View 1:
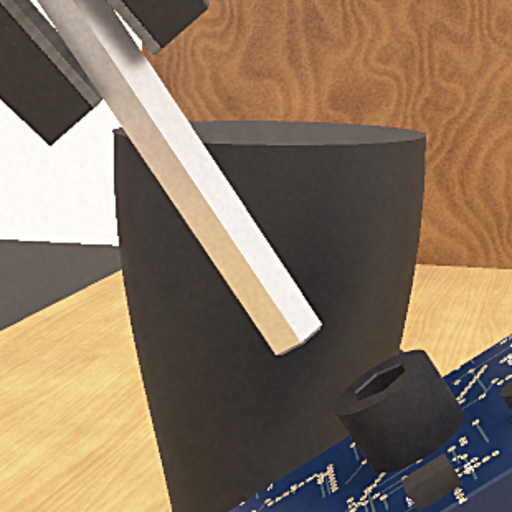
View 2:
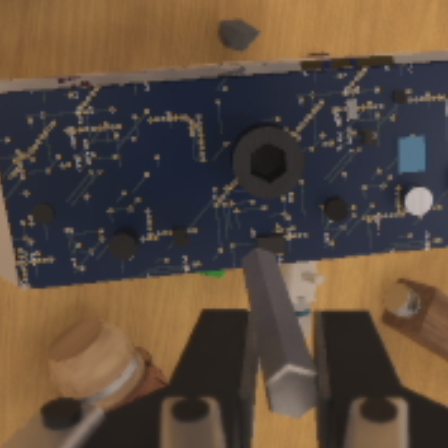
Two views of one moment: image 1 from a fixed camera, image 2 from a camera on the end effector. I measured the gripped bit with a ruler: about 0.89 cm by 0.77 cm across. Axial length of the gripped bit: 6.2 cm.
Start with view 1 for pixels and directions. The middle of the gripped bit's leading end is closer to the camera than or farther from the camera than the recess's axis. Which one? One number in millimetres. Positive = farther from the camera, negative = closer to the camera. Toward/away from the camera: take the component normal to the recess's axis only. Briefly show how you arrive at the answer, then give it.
Tip at (298, 339), recess at (379, 381)
Gap along the axis ≈ 17.9 mm
Pushed straight in, it lands at (364, 438)
Its miss has a component of 39.6 px closer to the camera
Scale that way ≈ 2.0 px/mm
Offset = 39.6 / 2.0 = 19.8 mm
Answer: -19.8

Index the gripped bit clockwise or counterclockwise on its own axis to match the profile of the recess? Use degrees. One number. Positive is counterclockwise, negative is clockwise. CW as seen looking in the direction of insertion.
-6

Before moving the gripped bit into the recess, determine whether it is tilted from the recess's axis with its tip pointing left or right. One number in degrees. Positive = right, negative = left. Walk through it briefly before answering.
Tip at (298, 339)
50 mm back along its center line: (95, 35)
If it were straight, that would be at (95, 35)
The difference has a component of 0.0 px left
At about 7.51 px/mm, that's 0.0 / 7.51 = 0.0 mm
Its back end leans asin(0.0 / 50) = 0° that way
Answer: 0
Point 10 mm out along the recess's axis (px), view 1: (346, 331)
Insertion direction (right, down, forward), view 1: [0.54, 0.81, 0.23]
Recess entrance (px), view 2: (268, 163)
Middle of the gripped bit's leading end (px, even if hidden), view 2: (259, 264)
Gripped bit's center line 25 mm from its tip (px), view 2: (269, 302)
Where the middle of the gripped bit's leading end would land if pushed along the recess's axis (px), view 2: (253, 244)

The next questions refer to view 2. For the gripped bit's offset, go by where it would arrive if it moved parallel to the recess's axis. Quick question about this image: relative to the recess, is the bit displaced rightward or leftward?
It's displaced leftward.

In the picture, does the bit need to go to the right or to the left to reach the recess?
It needs to go to the right.
